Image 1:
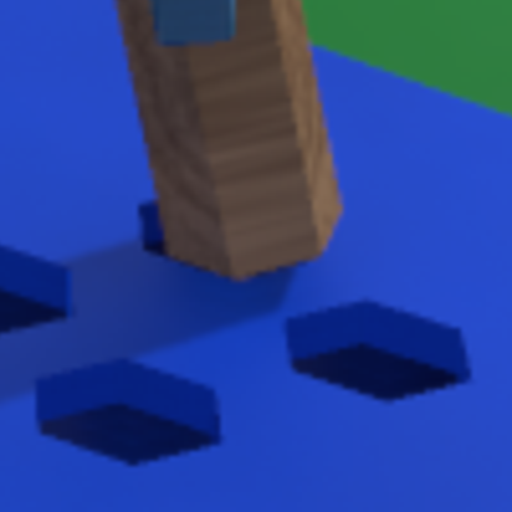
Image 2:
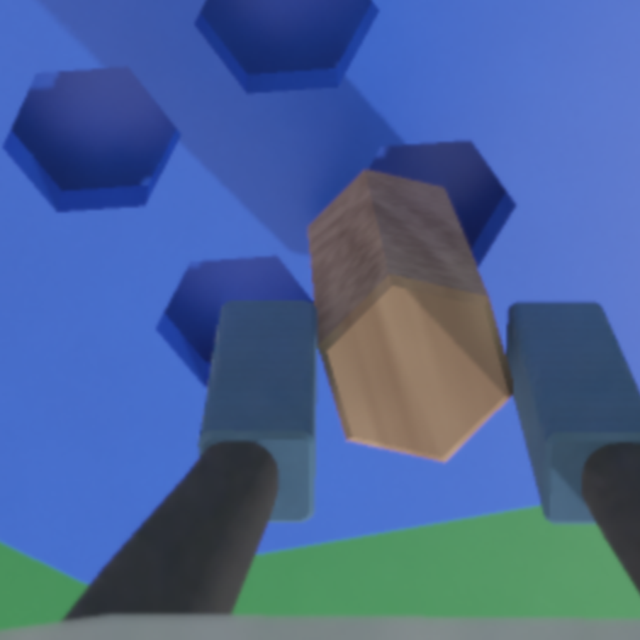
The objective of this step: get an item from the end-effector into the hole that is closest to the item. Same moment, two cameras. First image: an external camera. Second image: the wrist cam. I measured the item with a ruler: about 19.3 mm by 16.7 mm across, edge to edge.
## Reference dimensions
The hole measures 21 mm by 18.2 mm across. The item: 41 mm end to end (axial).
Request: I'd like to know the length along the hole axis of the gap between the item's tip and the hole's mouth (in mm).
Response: 2.1 mm
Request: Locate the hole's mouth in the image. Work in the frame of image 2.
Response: (429, 211)
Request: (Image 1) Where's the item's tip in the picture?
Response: (256, 239)
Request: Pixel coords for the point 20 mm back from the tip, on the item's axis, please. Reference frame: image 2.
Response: (399, 298)
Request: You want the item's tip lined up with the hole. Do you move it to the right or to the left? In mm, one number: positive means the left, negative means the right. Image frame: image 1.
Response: 3.3
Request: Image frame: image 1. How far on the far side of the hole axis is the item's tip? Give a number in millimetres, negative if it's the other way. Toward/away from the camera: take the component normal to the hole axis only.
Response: -5.0
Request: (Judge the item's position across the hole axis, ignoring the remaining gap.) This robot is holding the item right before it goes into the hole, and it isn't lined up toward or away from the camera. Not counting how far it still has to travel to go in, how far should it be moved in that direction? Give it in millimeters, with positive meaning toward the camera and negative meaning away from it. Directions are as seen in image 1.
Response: -5.0 mm
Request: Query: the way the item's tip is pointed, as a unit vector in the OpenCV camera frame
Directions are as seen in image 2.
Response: [-0.01, -0.17, 0.99]
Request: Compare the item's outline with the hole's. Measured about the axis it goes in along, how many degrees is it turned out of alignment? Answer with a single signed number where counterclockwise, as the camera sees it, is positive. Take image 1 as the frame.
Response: -18 degrees
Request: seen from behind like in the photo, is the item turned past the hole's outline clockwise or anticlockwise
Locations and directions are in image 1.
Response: clockwise
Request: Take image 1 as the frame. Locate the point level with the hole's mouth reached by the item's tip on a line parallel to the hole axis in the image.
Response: (255, 257)
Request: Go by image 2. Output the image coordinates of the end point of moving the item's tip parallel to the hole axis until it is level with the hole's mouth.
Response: (385, 234)
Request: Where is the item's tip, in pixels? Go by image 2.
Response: (386, 243)
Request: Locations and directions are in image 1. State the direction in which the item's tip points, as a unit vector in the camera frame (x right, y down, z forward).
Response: [0.24, 0.93, 0.29]
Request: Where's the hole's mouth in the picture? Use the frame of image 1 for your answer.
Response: (225, 231)
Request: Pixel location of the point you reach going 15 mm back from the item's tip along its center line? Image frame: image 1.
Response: (231, 114)
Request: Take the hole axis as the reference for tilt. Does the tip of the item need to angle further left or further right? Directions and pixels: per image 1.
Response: Further left
